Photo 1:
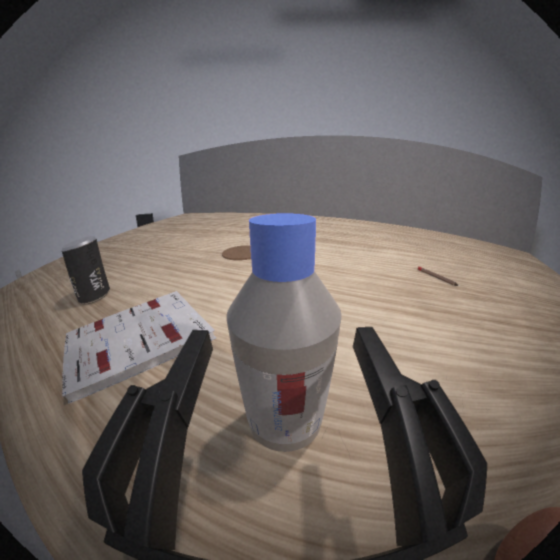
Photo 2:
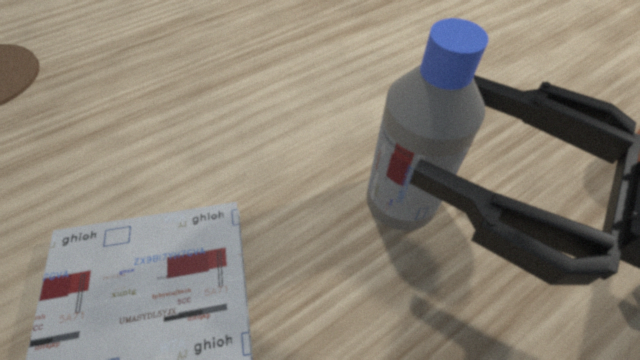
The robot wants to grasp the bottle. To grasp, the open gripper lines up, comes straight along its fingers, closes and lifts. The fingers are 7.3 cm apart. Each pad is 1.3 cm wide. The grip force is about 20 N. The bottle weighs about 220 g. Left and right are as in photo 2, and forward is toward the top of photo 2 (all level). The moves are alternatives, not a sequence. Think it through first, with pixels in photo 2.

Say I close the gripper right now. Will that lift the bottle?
Open fingertips: (417, 165) and (462, 88)
Their height above the table: 9.2 cm
Way in: clear.
The fingers overlap it by 2.0 cm from their tips.
Width at the pads: 5.3 cm
Once gripped, the pads press on it about 15° from head-on.
Weight: about 220 g
Center of mass: (419, 149)
The pads can hold that.
Answer: Yes.

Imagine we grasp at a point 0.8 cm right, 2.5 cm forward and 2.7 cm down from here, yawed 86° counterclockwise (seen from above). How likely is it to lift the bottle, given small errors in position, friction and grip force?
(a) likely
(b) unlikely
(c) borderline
Open fingertips: (390, 102) and (486, 148)
Their height above the table: 6.5 cm
Way in: clear.
The fingers overlap it by 0.4 cm from their tips.
They only catch its edge, so the first finger pushes it aside.
Answer: b

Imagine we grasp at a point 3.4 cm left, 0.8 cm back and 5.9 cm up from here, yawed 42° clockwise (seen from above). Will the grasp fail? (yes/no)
Open fingertips: (331, 61) and (476, 35)
Their height above the table: 15.1 cm
Way in: a finger hits the bottle at (483, 47).
Answer: yes
